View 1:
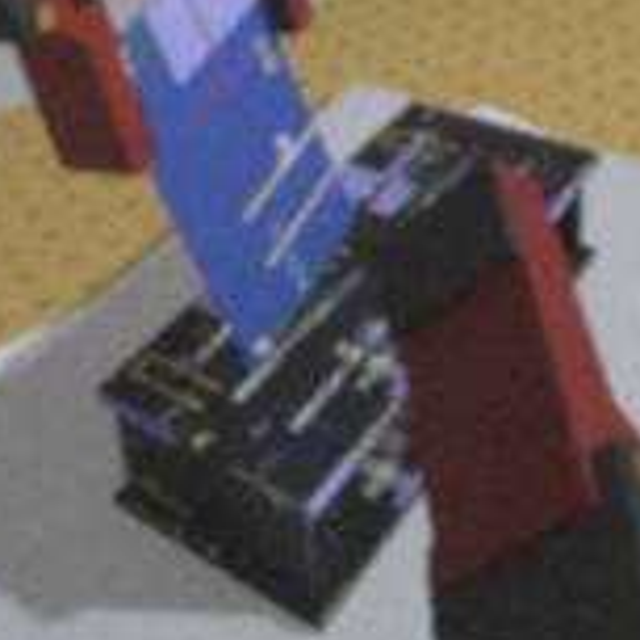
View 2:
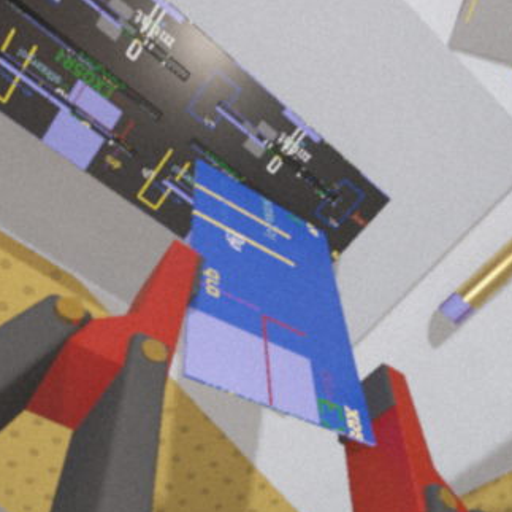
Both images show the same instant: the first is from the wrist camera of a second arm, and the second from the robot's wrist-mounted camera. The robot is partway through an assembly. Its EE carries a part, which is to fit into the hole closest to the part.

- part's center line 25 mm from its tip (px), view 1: (269, 210)
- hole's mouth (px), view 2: (253, 190)
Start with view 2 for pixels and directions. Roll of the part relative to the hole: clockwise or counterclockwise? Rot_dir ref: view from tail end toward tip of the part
counterclockwise
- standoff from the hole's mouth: 14.4 mm
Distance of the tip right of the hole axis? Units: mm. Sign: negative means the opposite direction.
2.9
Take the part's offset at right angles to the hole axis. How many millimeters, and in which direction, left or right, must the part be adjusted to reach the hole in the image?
2.9 mm, left
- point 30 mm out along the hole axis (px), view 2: (260, 215)
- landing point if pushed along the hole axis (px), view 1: (310, 338)
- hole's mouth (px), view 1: (306, 331)
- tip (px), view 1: (307, 291)
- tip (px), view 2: (264, 199)
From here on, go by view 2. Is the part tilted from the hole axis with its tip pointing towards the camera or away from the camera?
towards
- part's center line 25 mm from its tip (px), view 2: (269, 244)
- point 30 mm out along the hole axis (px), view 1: (299, 231)
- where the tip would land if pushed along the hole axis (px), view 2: (260, 188)
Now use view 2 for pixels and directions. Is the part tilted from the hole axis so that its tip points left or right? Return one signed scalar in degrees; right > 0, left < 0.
6
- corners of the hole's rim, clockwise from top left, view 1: (360, 269), (367, 272), (245, 401), (237, 397)
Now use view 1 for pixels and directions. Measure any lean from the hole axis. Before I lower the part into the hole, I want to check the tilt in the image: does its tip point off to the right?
Yes
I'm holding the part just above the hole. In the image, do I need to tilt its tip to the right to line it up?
No
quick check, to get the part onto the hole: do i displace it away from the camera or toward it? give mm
away from the camera, 2.7 mm
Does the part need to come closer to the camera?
No.
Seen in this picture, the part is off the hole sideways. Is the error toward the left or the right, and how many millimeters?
Toward the right, 1.0 mm
